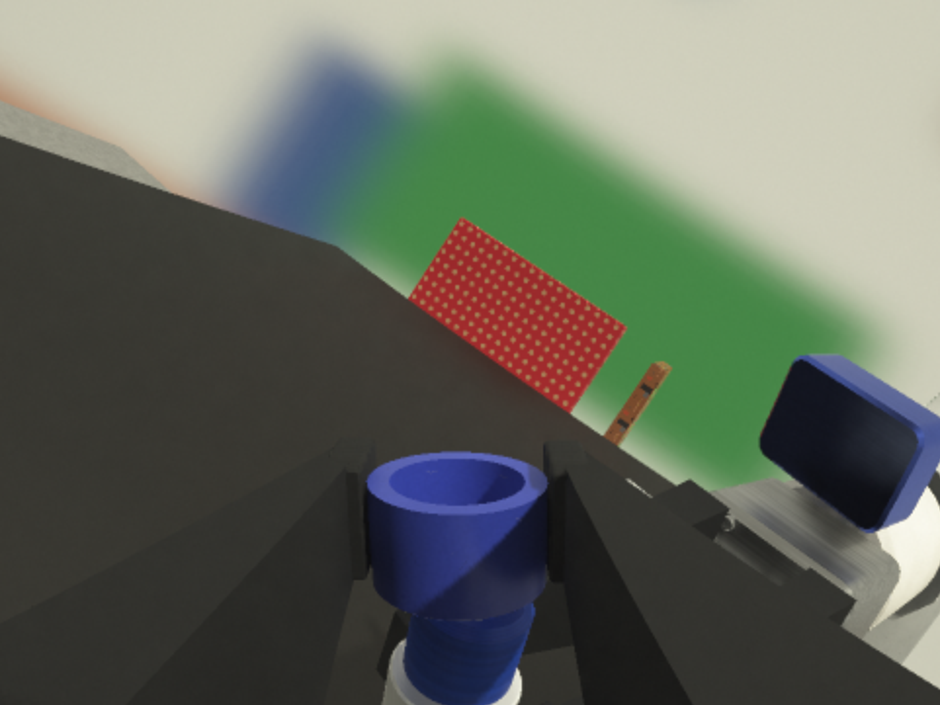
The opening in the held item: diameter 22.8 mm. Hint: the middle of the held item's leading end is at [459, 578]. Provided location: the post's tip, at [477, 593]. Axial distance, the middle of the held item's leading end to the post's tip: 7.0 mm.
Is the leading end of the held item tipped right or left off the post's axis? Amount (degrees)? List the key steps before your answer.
Leading end at [459, 578]
10 mm back along its center line: [458, 527]
If it were straight, that would be at [470, 535]
The difference has a component of 14.0 px left
At about 5.96 px/mm, that's 14.0 / 5.96 = 2.3 mm
Its back end leans asin(2.3 / 10) = 13° that way, so its leading end points right
So: 13 degrees right

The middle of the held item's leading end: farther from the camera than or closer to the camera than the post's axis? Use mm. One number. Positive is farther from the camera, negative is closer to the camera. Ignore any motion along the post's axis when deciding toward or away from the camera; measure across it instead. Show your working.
Leading end at [459, 578], post at [477, 593]
Gap along the axis ≈ 7.0 mm
Pushed straight on, it lands at [452, 606]
Its miss has a component of 18.8 px closer to the camera
Scale that way ≈ 3.62 px/mm
Offset = 18.8 / 3.62 = 5.2 mm
So: -5.2

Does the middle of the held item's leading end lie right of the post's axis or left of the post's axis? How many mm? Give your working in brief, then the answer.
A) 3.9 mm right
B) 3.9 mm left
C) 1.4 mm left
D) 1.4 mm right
Leading end at [459, 578], post at [477, 593]
Gap along the axis ≈ 7.0 mm
Pushed straight on, it lands at [452, 606]
Its miss has a component of 21.3 px left
Scale that way ≈ 5.53 px/mm
Offset = 21.3 / 5.53 = 3.9 mm
So: B

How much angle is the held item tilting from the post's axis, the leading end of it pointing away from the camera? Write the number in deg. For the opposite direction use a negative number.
-13
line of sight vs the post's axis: 48 degrees
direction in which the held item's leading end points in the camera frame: [-0.03, 1.00, 0.07]
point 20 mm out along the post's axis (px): [500, 510]
